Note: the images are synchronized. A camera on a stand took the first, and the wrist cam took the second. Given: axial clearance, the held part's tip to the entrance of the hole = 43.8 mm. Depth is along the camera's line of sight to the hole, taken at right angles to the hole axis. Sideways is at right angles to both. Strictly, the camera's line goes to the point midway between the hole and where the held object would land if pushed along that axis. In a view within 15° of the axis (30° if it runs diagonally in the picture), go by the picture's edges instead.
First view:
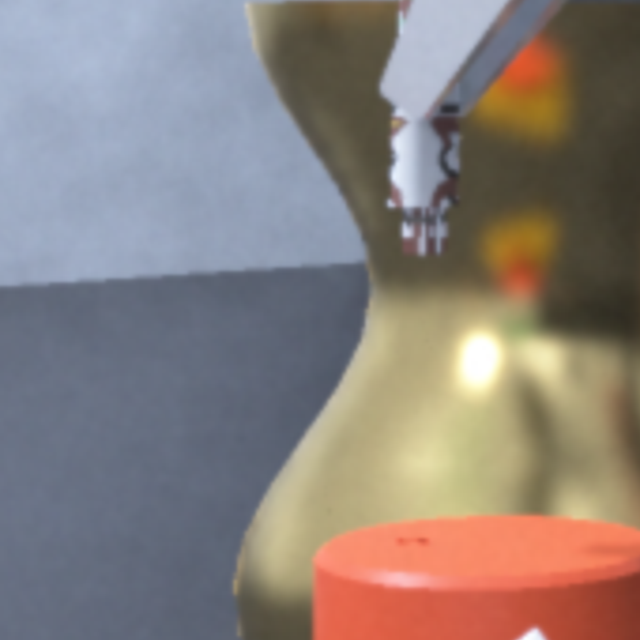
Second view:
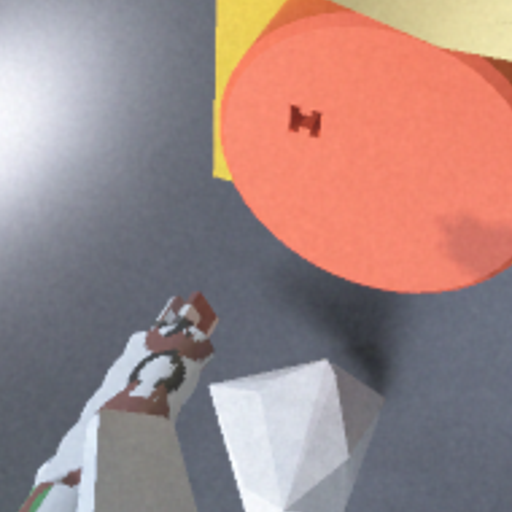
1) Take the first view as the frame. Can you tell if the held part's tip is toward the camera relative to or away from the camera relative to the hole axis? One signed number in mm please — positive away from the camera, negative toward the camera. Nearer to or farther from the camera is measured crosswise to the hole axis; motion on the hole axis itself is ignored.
0.8

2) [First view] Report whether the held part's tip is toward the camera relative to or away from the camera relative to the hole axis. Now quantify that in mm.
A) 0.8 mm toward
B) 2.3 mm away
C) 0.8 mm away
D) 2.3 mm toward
C

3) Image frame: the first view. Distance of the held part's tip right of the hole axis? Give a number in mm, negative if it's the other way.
0.9

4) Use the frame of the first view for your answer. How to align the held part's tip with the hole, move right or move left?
left

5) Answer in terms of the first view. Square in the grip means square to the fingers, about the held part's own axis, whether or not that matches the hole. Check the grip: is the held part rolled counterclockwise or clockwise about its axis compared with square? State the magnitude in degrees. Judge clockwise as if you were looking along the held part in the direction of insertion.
clockwise, 24°

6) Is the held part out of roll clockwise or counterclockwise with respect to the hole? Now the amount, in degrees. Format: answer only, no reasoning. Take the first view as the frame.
counterclockwise, 36°

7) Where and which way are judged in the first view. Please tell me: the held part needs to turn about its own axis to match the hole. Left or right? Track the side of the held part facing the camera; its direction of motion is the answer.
left
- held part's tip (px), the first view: [423, 253]
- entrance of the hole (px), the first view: [413, 541]
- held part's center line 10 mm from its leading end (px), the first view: [424, 188]
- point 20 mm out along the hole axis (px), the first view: [415, 409]
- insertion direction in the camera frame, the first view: [-0.01, 1.00, -0.06]
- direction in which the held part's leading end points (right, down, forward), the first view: [0.00, 1.00, -0.07]
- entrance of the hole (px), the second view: [305, 121]
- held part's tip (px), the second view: [195, 307]
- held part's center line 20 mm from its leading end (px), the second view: [121, 428]
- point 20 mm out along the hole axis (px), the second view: [258, 197]
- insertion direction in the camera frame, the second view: [0.44, -0.51, 0.74]
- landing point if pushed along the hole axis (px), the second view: [311, 119]
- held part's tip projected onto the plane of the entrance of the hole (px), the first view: [419, 539]

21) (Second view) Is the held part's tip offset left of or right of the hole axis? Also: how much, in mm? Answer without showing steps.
right, 0.7 mm
